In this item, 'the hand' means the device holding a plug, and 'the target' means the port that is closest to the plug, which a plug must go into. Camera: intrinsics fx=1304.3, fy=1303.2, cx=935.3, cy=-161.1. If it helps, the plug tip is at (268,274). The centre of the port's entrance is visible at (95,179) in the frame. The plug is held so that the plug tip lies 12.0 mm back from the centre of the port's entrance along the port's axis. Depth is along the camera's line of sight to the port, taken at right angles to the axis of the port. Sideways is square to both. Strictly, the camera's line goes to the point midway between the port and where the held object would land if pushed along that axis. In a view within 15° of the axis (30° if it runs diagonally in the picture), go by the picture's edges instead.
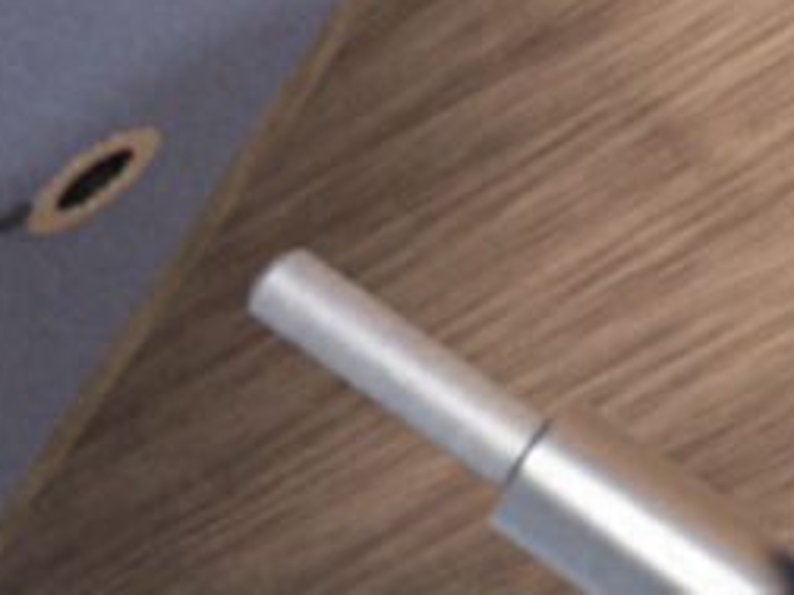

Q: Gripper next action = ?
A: Tilt the plug's rear end 8 deg left, pivoting on its tip. Shift the plug 3 mm left and 3 mm away from the camera. Then guide it straight in.
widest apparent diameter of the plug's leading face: 58 px
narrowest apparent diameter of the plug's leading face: 14 px
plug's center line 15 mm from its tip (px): (488,427)
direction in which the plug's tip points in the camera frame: [-0.84, -0.53, 0.08]
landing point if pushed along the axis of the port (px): (123,130)
